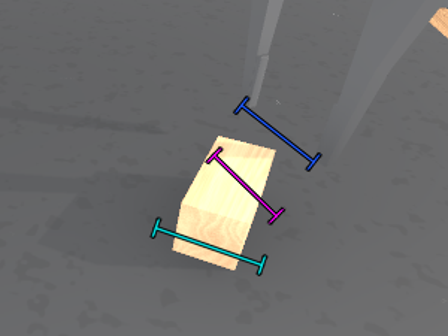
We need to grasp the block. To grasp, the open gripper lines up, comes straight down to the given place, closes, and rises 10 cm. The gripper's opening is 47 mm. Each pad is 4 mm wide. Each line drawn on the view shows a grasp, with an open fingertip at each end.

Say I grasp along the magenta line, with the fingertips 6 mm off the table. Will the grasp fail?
Yes.
